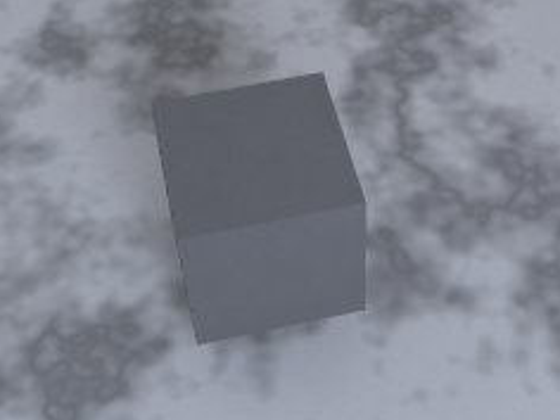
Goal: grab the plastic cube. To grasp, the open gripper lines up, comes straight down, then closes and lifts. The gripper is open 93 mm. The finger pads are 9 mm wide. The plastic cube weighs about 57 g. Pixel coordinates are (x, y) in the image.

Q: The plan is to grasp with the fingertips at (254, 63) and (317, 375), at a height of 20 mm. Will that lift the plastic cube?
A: Yes.
